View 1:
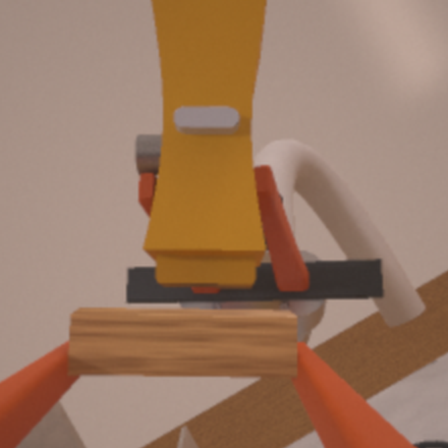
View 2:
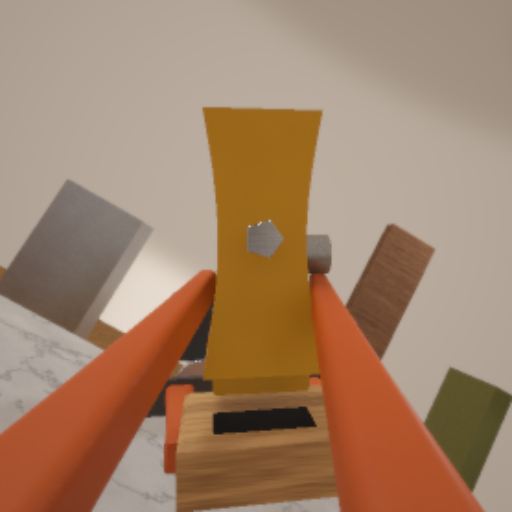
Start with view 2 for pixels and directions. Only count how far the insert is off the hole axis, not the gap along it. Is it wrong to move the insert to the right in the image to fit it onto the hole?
No
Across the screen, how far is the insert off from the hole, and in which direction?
0.9 mm to the left
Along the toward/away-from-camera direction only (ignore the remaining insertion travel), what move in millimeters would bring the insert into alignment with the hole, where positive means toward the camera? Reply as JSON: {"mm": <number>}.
{"mm": 5.4}
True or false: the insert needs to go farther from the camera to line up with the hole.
False
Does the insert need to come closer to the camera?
Yes.
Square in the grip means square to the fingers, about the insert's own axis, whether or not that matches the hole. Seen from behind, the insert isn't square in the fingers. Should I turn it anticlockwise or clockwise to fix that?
clockwise
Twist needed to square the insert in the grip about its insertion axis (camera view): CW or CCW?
CW
